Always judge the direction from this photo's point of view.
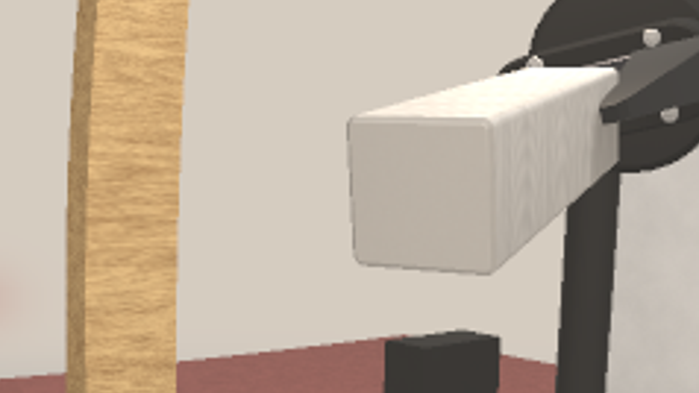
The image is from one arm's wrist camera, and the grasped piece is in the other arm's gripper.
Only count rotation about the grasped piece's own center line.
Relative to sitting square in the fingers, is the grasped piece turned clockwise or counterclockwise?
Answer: clockwise
